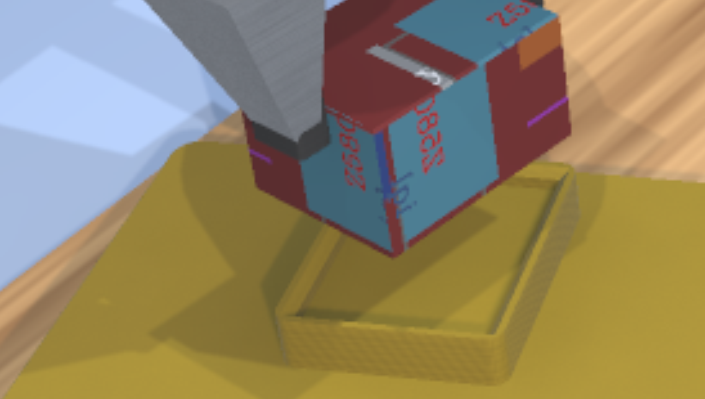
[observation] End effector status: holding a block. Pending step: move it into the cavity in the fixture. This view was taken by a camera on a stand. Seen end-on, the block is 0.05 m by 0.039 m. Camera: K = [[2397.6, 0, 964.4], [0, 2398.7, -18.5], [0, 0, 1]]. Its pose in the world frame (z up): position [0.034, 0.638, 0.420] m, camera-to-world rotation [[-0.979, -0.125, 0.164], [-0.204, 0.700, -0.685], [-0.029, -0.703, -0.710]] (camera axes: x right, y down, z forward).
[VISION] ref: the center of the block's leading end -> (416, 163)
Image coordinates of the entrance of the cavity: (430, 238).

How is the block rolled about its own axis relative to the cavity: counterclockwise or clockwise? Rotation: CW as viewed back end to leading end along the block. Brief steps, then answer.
Across its leading end, its midline runs from (326, 223) to (501, 106)
Matched to the cavity, that would run from (376, 237) to (454, 95)
So it's rolled about 27° clockwise
Answer: Clockwise

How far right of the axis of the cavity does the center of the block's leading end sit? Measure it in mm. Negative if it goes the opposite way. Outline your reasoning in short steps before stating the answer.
Leading end at (416, 163), cavity at (430, 238)
Gap along the axis ≈ 20.5 mm
Pushed straight in, it lands at (428, 242)
Its miss has a component of 2.6 px left
Scale that way ≈ 4.93 px/mm
Offset = 2.6 / 4.93 = 0.5 mm
Answer: -0.5

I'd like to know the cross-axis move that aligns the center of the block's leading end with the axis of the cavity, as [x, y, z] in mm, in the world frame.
[0.1, -1.3, -0.3]

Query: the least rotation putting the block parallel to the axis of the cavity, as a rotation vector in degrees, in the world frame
[0, 0, 0]

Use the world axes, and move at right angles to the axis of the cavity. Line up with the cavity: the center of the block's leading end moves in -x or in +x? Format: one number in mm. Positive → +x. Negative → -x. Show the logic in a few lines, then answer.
Move right ≈ 0.5 mm, along [-0.89, -0.46, -0.09]
Move away from the camera ≈ 1.2 mm, along [0.46, -0.86, -0.20]
x: 0.5 × -0.89 + 1.2 × 0.46 = 0.1 mm
Answer: +0.1
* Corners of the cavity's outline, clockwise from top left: (379, 157), (559, 172), (488, 327), (292, 309)
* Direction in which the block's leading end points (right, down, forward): [0.00, 0.84, 0.54]
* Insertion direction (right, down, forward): [0.00, 0.84, 0.54]
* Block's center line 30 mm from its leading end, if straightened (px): (398, 41)
